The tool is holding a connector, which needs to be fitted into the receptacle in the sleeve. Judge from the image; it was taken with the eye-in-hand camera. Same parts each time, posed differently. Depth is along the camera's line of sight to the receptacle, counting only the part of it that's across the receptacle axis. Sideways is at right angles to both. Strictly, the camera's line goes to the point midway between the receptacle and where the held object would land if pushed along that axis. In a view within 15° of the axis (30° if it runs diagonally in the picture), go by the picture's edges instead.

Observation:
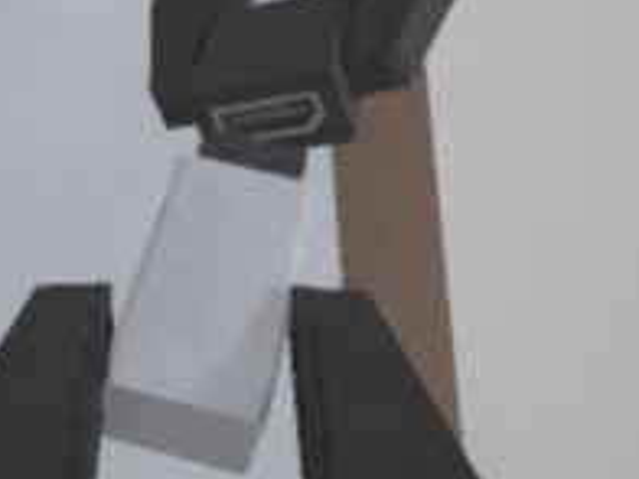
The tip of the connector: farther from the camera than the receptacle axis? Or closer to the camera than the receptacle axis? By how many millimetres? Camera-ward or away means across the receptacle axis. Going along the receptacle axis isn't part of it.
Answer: closer, 1.7 mm
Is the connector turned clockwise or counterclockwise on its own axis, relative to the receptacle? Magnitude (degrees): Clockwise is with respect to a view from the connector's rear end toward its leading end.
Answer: clockwise, 27°
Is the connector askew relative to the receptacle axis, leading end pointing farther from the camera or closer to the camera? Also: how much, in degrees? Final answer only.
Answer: closer, 2°
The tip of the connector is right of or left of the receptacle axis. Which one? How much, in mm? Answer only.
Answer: left, 0.7 mm
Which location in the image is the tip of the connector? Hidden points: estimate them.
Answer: (255, 150)
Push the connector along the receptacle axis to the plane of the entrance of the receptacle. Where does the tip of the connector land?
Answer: (266, 108)
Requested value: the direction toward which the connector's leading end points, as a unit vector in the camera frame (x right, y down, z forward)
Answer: [0.23, -0.57, 0.79]

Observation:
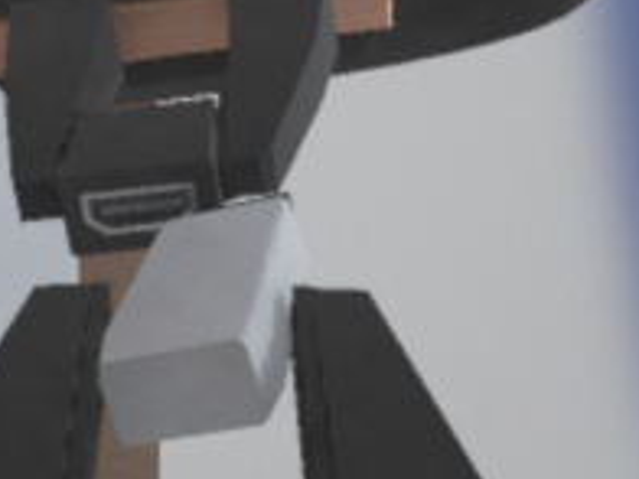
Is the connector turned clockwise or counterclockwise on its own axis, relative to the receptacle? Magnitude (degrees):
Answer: counterclockwise, 9°
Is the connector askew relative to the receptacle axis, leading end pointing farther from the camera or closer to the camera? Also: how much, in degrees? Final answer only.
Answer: farther, 4°
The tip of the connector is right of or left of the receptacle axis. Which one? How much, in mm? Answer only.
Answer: right, 14.4 mm
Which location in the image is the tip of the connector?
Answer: (244, 216)
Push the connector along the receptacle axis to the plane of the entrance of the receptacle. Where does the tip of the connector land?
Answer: (244, 212)
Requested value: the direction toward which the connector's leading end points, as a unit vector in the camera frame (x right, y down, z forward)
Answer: [0.19, -0.25, 0.95]

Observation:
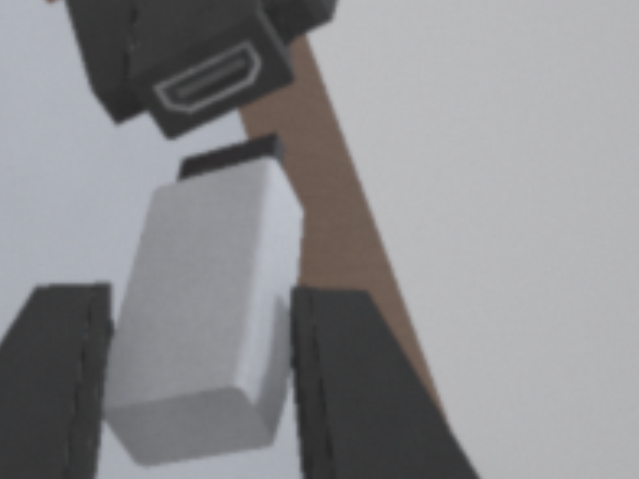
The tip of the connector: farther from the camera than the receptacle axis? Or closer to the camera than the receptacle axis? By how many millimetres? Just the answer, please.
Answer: farther, 2.5 mm
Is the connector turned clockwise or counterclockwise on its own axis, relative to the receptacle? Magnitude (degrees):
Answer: clockwise, 5°
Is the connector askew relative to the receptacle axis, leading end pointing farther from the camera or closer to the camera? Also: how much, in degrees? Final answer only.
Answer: closer, 4°
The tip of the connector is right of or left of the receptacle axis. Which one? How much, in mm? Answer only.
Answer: right, 3.2 mm
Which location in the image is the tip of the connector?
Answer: (235, 156)
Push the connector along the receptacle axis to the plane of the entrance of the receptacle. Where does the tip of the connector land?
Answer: (233, 94)
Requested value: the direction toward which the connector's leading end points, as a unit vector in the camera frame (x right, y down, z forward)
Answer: [0.15, -0.54, 0.83]

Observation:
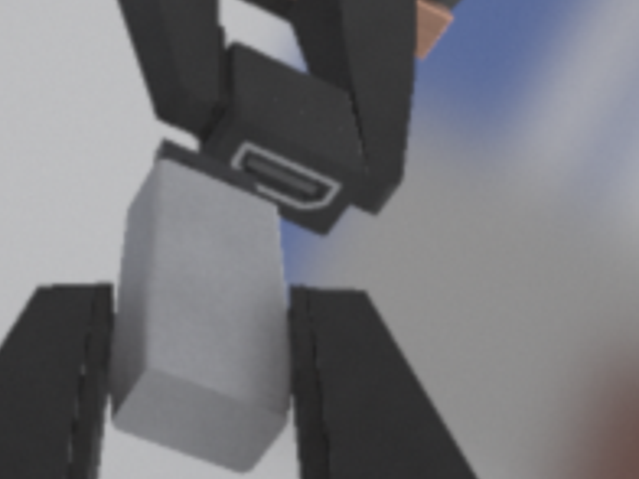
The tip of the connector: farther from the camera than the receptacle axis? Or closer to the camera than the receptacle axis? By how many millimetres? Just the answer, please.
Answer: closer, 7.5 mm
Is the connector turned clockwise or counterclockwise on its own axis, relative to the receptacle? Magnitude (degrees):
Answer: counterclockwise, 1°
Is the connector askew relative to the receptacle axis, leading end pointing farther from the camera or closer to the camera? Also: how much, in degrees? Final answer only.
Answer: 0°
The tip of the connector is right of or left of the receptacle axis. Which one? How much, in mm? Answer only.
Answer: left, 11.1 mm
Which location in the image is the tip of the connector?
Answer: (202, 168)
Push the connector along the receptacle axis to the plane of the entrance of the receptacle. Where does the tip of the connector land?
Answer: (203, 140)
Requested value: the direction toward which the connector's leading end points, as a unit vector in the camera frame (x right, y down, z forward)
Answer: [0.02, -0.48, 0.88]

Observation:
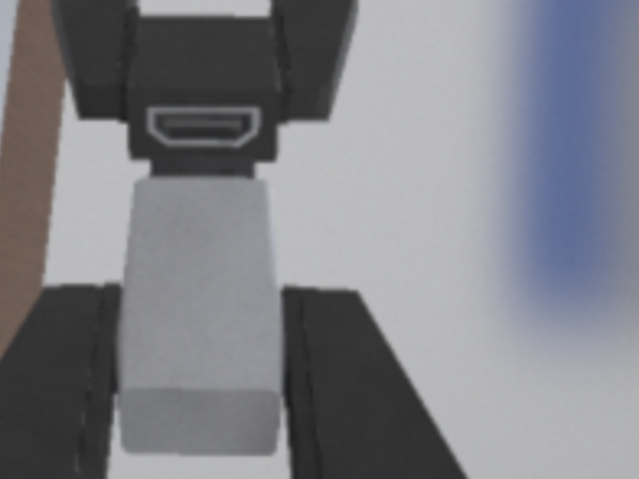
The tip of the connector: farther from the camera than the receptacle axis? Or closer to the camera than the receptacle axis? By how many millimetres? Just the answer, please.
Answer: 0.0 mm
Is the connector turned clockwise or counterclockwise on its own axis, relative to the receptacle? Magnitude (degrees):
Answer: 0°
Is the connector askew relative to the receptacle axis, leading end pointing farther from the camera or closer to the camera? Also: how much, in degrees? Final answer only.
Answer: 0°
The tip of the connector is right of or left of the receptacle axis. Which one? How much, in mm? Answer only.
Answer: 0.0 mm
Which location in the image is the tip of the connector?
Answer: (202, 168)
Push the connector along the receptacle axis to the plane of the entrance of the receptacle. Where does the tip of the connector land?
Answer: (203, 126)
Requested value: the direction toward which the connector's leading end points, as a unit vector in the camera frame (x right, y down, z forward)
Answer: [0.02, -0.48, 0.88]

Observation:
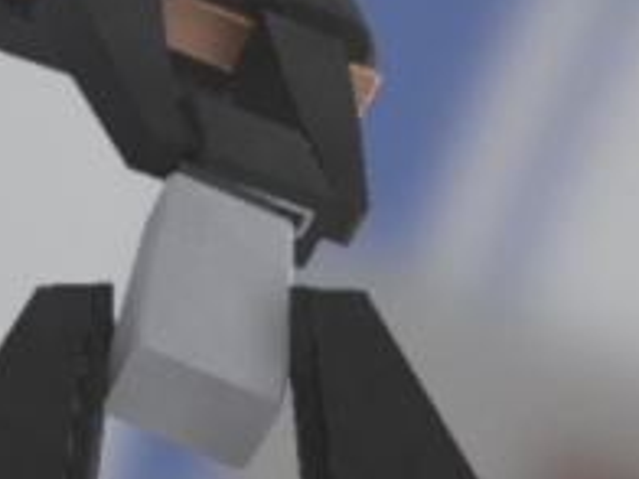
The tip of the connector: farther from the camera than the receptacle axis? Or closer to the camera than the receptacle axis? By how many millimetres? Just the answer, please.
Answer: closer, 9.4 mm
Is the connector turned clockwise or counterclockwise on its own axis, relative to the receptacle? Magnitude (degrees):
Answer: counterclockwise, 1°
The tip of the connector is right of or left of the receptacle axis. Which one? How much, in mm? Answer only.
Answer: left, 3.9 mm
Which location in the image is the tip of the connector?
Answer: (222, 193)
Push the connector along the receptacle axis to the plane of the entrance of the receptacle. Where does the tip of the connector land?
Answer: (214, 168)
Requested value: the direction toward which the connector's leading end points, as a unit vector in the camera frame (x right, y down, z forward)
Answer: [0.10, -0.36, 0.93]

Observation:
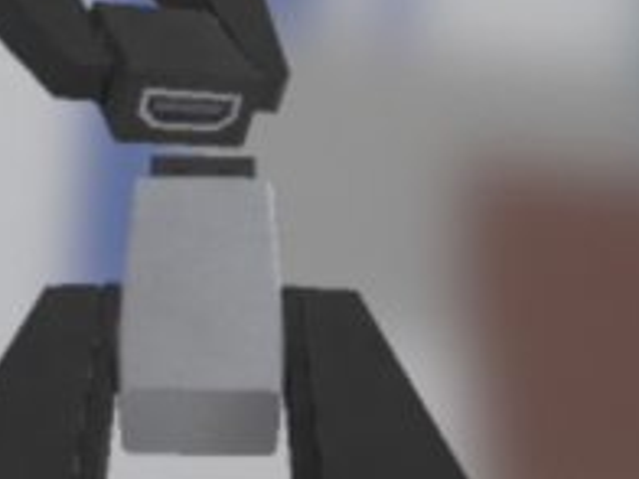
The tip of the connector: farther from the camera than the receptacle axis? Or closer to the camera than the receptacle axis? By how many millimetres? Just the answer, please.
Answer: closer, 3.5 mm
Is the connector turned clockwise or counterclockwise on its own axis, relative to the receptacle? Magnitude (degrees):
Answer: counterclockwise, 15°
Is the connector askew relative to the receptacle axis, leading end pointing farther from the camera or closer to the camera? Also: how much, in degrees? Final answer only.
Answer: farther, 10°
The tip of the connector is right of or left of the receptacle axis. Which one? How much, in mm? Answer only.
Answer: left, 2.6 mm
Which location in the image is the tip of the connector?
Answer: (202, 168)
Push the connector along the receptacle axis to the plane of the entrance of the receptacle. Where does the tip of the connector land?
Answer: (165, 103)
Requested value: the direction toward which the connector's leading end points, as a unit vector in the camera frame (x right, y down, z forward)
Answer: [0.02, -0.48, 0.88]

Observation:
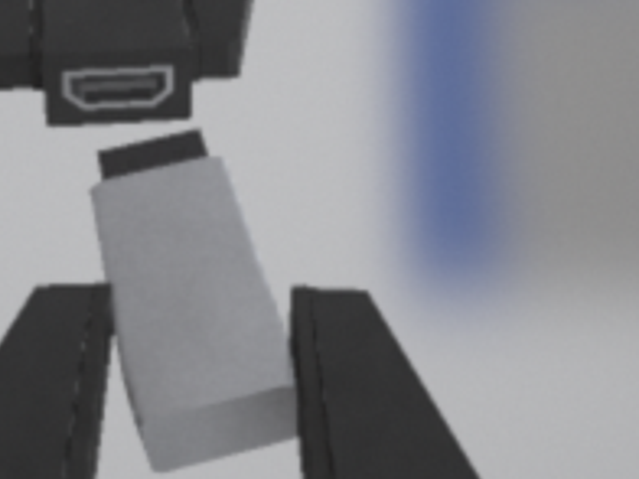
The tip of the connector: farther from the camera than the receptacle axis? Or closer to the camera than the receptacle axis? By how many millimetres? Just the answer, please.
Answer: farther, 0.5 mm
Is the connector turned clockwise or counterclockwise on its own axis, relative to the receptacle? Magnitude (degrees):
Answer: counterclockwise, 8°
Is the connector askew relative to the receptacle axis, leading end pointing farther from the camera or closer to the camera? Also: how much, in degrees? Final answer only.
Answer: closer, 7°
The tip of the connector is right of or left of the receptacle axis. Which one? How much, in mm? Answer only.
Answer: right, 3.4 mm
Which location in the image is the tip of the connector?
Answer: (150, 150)
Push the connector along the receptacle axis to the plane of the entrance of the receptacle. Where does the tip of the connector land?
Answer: (142, 88)
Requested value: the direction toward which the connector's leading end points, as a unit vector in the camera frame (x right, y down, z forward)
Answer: [-0.20, -0.57, 0.80]
